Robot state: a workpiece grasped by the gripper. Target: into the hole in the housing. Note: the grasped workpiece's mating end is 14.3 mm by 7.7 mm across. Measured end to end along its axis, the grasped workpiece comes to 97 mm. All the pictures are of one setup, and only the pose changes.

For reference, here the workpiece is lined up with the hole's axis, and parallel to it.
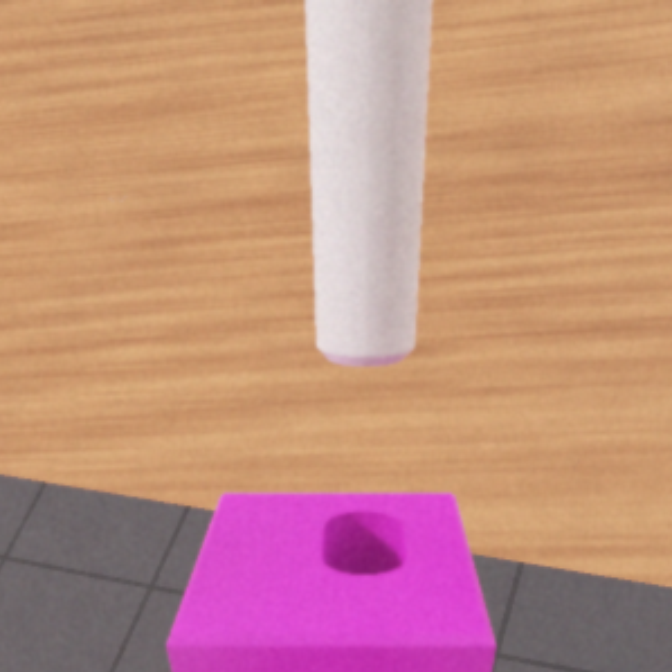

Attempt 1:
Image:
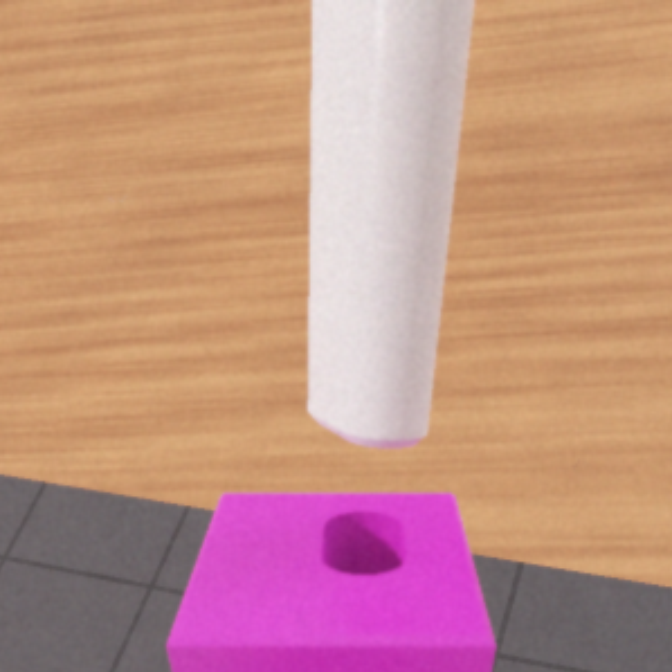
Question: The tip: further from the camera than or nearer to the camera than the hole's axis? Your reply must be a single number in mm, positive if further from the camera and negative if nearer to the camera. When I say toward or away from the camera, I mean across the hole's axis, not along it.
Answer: 0.1
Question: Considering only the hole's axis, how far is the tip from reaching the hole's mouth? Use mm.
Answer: 10.0 mm

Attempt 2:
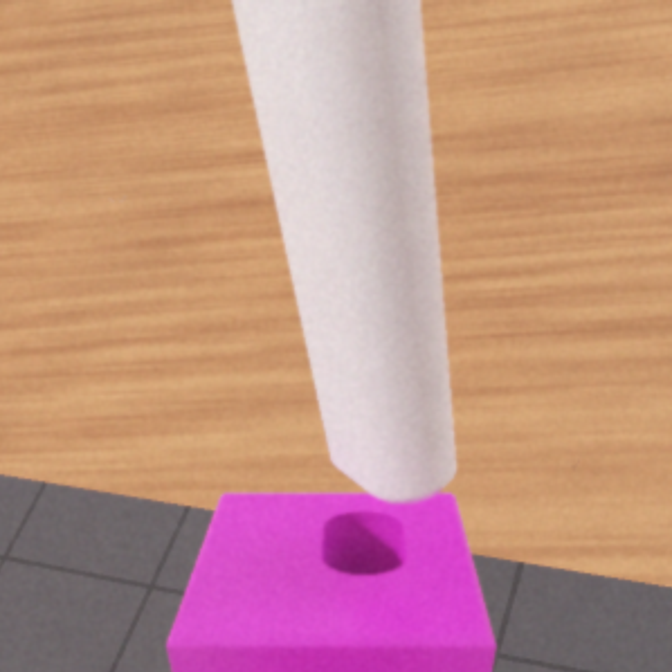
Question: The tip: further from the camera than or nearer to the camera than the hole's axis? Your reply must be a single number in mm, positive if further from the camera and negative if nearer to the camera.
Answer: -3.2
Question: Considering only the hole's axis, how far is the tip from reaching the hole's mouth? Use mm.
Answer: 7.7 mm

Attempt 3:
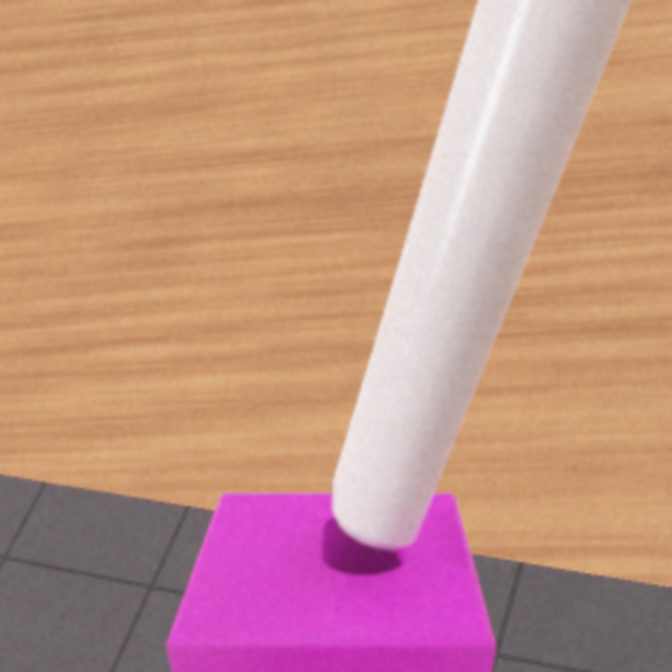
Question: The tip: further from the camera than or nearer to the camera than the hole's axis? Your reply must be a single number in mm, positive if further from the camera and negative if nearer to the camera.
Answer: -2.8
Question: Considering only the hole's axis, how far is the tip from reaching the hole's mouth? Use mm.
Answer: 3.5 mm

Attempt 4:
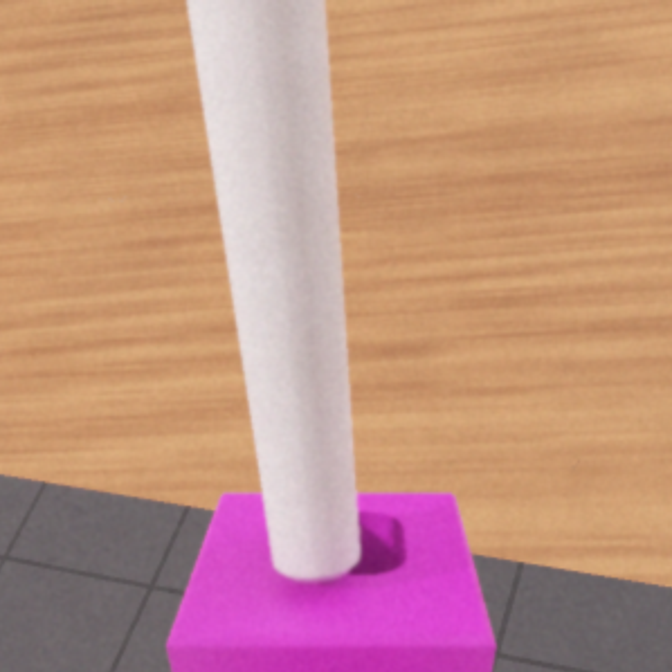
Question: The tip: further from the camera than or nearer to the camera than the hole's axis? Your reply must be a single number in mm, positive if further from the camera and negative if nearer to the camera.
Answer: -4.7
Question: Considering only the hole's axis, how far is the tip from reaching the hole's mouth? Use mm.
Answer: 1.2 mm

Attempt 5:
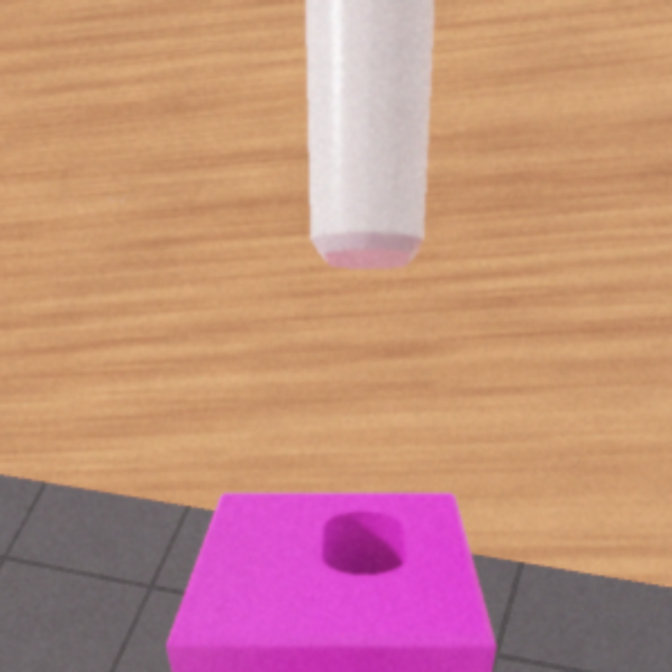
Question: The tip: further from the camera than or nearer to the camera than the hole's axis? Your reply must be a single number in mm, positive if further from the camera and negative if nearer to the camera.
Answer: -3.2
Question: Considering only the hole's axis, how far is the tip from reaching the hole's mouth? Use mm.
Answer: 22.4 mm

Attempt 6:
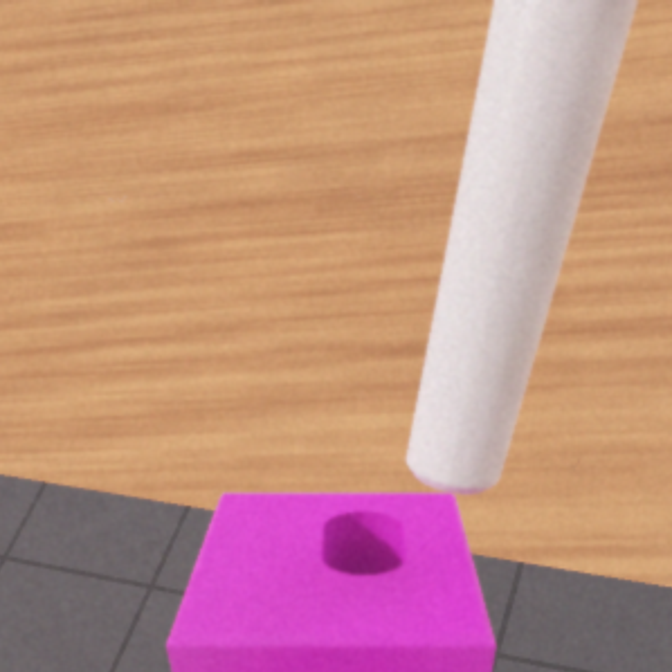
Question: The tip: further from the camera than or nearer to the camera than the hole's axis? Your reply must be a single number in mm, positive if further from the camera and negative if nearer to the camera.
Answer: -4.7
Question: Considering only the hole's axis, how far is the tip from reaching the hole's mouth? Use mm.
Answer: 8.9 mm

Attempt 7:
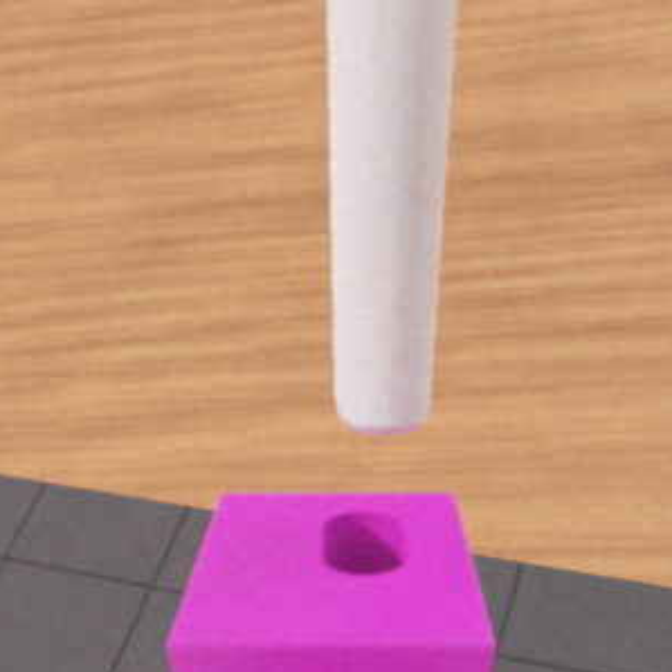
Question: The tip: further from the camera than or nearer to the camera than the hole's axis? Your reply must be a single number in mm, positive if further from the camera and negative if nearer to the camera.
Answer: 1.0
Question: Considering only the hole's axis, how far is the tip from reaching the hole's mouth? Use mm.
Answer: 11.3 mm
